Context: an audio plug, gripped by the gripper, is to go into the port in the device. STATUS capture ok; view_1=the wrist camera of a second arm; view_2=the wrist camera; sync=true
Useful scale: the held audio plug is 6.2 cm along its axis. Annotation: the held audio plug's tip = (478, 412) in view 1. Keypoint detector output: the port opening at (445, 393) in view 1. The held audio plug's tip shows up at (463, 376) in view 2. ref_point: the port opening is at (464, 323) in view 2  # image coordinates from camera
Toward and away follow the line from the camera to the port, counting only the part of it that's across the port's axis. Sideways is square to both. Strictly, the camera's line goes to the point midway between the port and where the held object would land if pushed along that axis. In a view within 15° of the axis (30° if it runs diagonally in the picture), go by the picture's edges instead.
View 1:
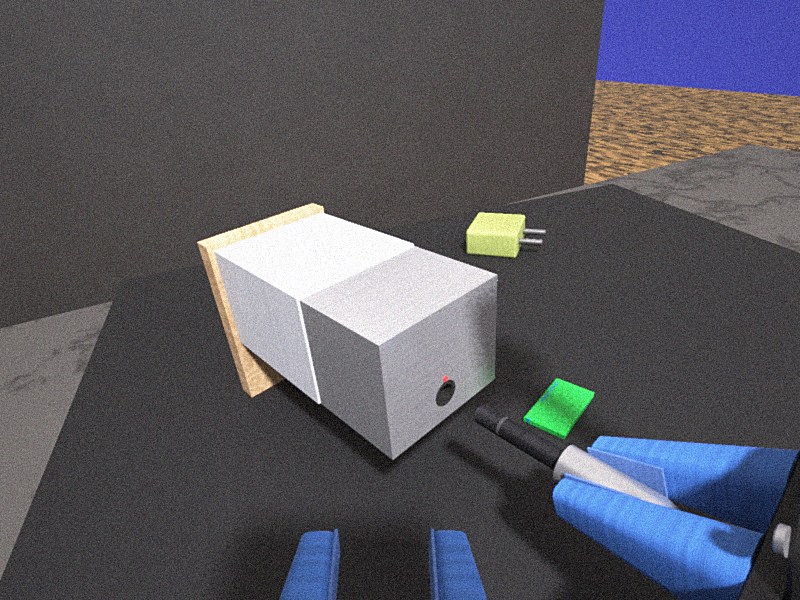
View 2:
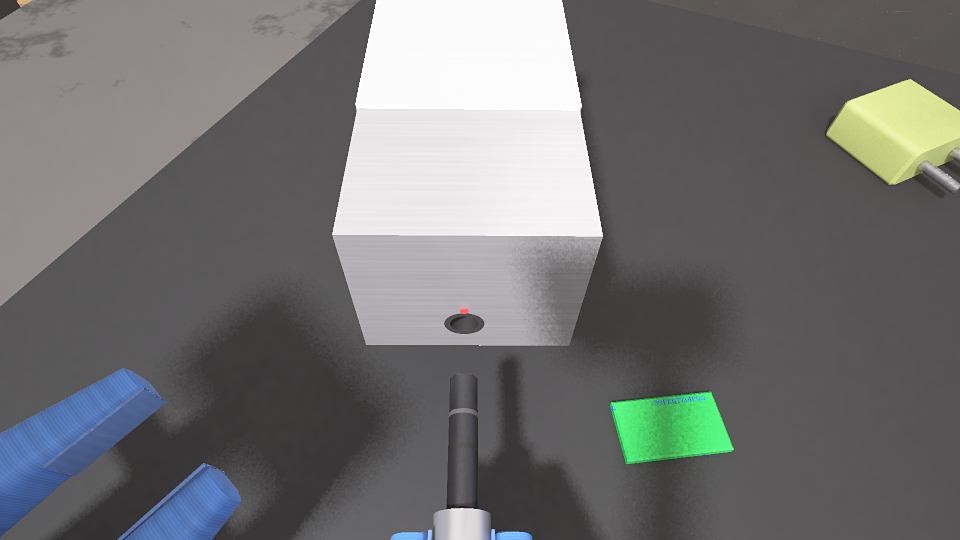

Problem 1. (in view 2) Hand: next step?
It's lined up and straight, so push it straight in.
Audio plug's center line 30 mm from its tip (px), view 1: (563, 463)
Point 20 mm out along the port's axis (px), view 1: (493, 421)
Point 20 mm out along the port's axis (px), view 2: (463, 400)
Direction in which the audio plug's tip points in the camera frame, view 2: [-0.01, -0.81, 0.59]
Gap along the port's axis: 14.1 mm
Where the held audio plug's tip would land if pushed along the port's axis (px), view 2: (464, 323)
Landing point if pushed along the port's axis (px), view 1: (445, 393)
